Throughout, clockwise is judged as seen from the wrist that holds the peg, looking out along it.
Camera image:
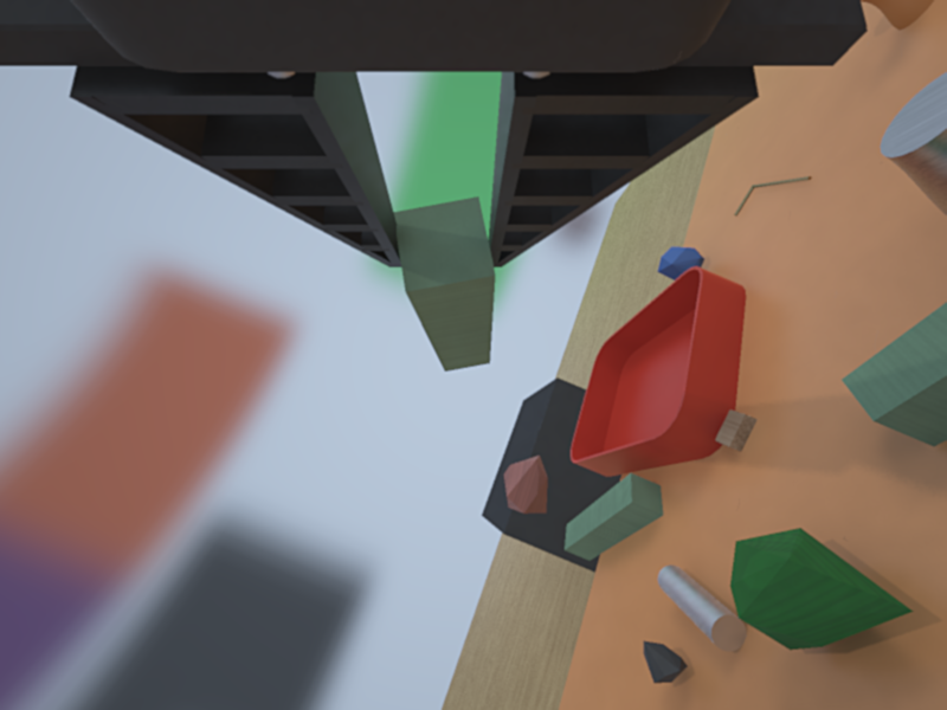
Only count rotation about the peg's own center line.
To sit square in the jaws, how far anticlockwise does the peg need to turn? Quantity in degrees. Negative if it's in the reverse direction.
-10
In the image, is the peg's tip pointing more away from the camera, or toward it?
Away
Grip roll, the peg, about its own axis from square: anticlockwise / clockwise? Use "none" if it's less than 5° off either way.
Anticlockwise
